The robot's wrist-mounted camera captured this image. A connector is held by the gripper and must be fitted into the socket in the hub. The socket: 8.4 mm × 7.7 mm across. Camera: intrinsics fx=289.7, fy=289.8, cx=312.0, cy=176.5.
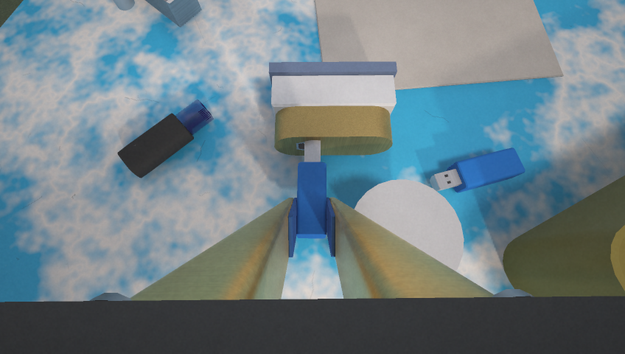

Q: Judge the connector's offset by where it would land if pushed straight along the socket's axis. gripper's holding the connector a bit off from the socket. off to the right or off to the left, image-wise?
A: to the right

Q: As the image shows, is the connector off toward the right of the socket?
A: Yes

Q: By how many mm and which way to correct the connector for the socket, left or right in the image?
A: 2.9 mm left

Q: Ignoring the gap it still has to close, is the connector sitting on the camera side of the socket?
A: Yes
